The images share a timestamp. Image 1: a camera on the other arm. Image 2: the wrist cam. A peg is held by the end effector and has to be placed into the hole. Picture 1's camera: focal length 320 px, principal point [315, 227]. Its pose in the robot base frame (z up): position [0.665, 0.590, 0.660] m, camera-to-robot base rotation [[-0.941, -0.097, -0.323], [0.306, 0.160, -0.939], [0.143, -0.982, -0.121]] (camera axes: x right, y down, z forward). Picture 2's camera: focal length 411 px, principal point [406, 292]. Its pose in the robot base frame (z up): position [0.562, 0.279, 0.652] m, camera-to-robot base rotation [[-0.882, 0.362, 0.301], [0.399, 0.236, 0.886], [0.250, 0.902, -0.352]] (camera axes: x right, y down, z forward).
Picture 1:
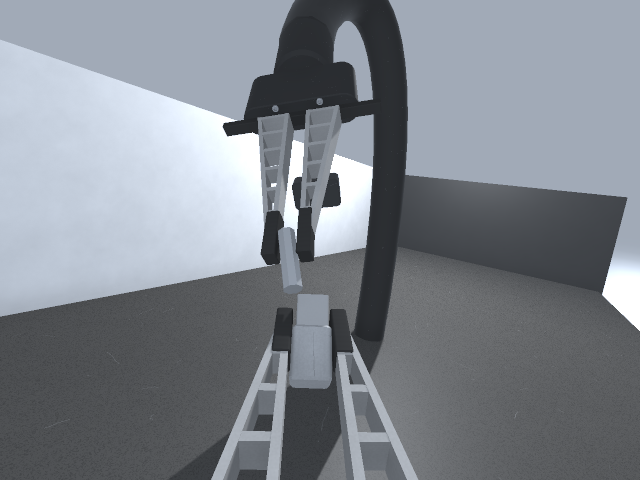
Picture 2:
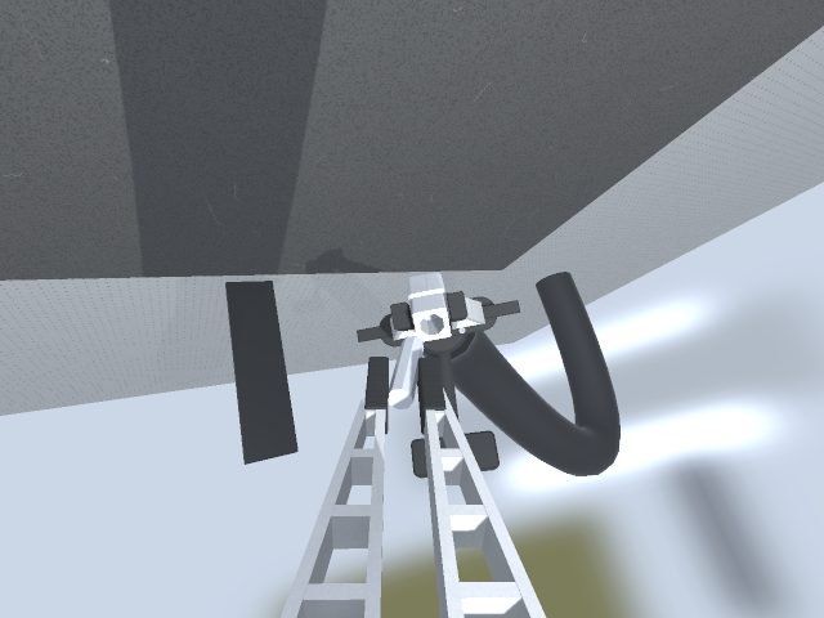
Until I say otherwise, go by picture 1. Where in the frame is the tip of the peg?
[293, 289]
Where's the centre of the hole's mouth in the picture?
[312, 301]
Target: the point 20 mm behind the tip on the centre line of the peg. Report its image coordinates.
[288, 255]
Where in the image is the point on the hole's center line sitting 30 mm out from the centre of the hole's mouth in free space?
[314, 251]
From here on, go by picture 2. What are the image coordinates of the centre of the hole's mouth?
[432, 325]
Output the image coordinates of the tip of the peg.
[412, 345]
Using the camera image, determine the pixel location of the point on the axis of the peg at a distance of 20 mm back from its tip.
[406, 373]
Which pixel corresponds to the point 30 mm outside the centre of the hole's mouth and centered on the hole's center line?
[438, 365]
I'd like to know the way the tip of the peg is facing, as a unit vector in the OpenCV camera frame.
[0.15, -0.44, 0.89]
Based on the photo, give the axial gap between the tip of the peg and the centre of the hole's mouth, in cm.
0.26
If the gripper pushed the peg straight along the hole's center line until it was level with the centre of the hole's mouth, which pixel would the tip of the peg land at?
[412, 342]
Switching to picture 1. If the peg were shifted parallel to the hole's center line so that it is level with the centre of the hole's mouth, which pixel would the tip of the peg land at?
[292, 294]
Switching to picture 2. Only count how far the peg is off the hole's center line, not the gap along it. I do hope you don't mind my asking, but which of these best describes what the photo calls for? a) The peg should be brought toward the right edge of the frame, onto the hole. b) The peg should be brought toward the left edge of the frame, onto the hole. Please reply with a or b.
a
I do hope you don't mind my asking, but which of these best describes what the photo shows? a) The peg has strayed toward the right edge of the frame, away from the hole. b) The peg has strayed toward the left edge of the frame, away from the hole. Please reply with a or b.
b
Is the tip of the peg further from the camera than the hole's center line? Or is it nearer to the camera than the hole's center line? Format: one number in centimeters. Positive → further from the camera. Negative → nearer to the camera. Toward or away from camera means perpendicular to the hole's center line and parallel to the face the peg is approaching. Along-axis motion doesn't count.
0.74
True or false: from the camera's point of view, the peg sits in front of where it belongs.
False
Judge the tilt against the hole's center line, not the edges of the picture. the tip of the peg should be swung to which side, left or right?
left
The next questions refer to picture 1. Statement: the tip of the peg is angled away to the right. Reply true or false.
true
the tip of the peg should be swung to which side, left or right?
left
